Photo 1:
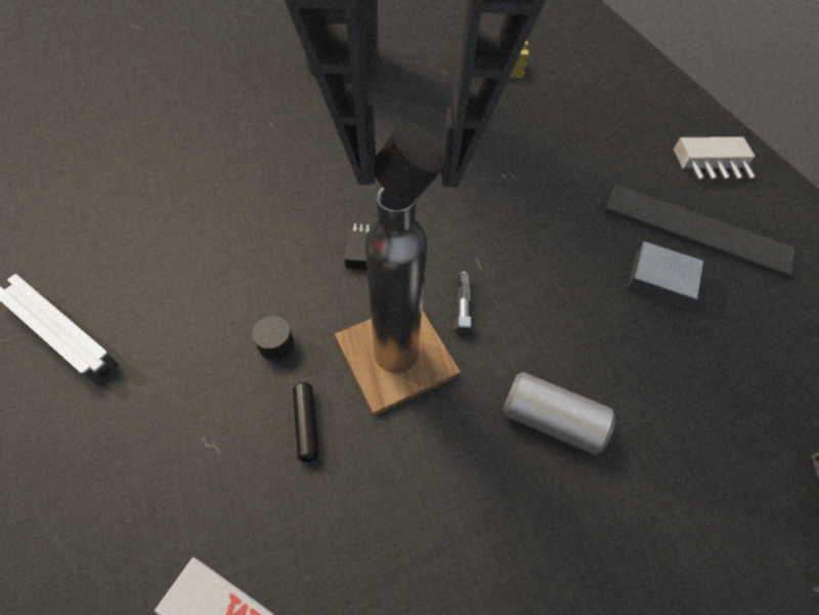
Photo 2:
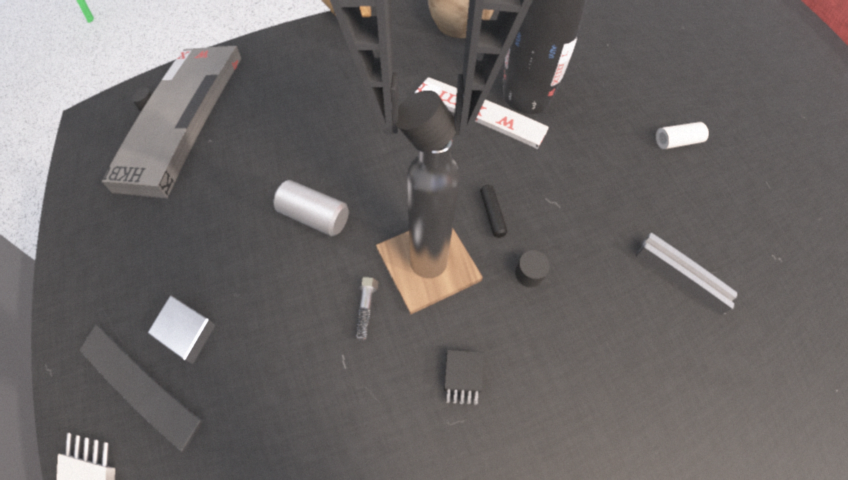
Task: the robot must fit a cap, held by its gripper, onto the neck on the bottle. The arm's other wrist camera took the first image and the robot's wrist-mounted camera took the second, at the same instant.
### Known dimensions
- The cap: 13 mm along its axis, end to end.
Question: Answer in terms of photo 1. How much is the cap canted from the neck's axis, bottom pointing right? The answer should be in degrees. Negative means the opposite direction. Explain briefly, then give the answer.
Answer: Bottom at (397, 176)
10 mm back along its center line: (415, 154)
If it were straight, that would be at (398, 149)
The difference has a component of 17.5 px right
At about 3.57 px/mm, that's 17.5 / 3.57 = 4.9 mm
Its top leans asin(4.9 / 10) = 29° that way, so its bottom points left
=> -29
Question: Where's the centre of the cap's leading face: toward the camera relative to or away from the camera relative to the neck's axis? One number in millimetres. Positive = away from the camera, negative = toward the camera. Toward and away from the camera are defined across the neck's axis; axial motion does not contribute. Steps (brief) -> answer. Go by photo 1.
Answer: Photo 1: bottom at (397, 176), neck at (396, 196)
Photo 2: bottom at (435, 133), neck at (435, 139)
Let g be the gap along the axis, d the offset away from photo 1's camera, and s the offset to the right in photo 1
s ≈ 0.5 mm
In photo 1 it looks 5.6 mm out along the axis: 0.71 g + 0.7 d = 5.6
In photo 2 it looks 2.1 mm out along the axis: 0.66 g - 0.75 d - 0.05 s = 2.1
Solving: g = 5.7 mm, d = 2.2 mm
=> 2.2
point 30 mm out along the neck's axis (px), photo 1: (396, 109)
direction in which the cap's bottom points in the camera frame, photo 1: [-0.50, 0.44, 0.74]
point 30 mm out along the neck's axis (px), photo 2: (439, 75)
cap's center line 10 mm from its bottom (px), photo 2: (421, 114)
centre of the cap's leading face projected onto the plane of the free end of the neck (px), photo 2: (434, 143)
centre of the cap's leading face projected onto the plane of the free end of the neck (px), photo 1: (397, 191)
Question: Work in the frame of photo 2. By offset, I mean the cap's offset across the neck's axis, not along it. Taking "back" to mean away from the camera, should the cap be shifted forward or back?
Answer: back
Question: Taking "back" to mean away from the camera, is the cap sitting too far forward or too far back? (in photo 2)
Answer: too far forward
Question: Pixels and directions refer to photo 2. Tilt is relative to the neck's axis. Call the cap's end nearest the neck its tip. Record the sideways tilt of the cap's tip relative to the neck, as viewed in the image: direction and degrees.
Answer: Right, 29°
